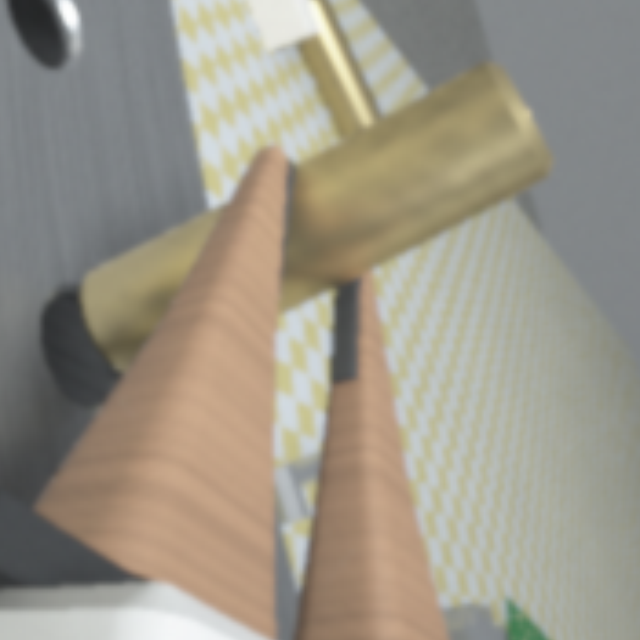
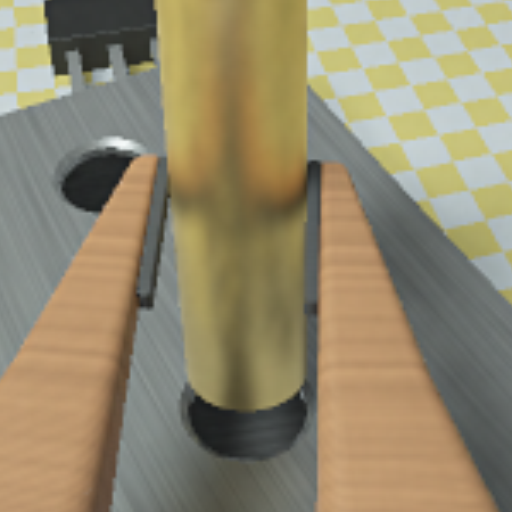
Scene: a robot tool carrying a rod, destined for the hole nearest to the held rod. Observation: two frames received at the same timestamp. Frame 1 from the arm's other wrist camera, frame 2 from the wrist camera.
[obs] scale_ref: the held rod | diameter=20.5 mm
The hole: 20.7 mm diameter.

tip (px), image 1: (111,328)
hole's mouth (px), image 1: (85,347)
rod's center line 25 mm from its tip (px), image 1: (232,269)
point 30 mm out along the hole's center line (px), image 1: (231,303)
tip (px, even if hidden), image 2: (247,375)
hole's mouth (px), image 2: (247,404)
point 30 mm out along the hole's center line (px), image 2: (241,299)
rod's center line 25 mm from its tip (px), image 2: (241,266)
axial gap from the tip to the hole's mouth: 5.1 mm
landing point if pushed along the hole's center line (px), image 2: (248,391)
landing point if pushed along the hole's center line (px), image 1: (88,334)
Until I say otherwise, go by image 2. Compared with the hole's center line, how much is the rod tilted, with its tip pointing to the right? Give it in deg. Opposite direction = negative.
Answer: 0
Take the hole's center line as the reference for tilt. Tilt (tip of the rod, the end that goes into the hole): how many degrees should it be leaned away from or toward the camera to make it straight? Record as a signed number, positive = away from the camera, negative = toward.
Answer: 10°
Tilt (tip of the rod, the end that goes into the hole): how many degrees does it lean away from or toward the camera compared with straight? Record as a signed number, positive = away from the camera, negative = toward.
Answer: -10°
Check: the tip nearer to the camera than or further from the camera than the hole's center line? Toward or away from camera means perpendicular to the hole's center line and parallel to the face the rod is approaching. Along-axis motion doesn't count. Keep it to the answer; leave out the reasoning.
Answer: further
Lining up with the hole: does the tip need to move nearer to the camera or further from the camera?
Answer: nearer
